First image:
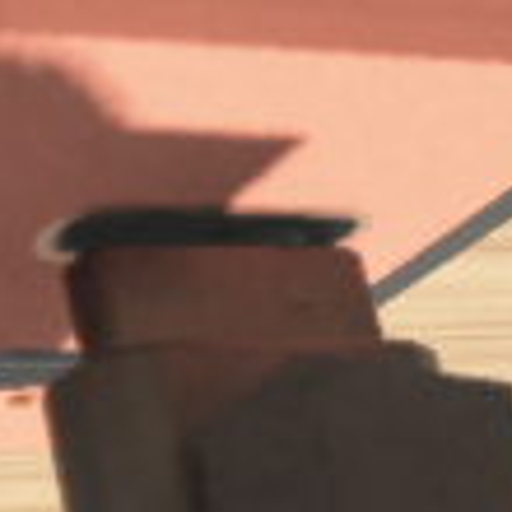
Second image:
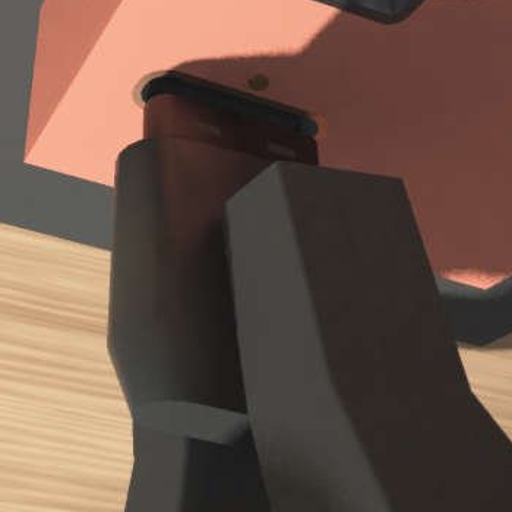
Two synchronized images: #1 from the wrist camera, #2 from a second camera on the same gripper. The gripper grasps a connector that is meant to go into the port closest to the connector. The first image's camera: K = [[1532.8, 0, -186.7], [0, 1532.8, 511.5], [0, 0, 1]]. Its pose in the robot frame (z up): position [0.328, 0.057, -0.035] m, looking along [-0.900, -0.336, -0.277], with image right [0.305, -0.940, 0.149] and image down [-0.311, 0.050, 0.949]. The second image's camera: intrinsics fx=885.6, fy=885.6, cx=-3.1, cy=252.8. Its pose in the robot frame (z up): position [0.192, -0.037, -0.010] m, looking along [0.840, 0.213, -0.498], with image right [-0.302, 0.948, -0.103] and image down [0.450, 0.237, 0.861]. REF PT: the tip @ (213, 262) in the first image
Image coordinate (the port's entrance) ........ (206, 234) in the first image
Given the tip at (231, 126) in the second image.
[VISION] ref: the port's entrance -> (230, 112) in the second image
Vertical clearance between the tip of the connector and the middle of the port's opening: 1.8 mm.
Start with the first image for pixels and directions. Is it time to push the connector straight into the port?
Yes. It's lined up and straight, so push it straight in.
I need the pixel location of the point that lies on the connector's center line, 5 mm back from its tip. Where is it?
(232, 339)
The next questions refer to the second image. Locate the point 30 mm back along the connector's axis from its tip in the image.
(240, 391)
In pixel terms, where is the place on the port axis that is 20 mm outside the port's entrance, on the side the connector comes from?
(236, 275)
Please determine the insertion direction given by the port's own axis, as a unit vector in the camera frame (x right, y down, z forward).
[0.10, -0.86, 0.50]
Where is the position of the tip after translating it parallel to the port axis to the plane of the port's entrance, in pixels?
(230, 113)
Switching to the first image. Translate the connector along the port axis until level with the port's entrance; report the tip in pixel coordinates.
(206, 233)
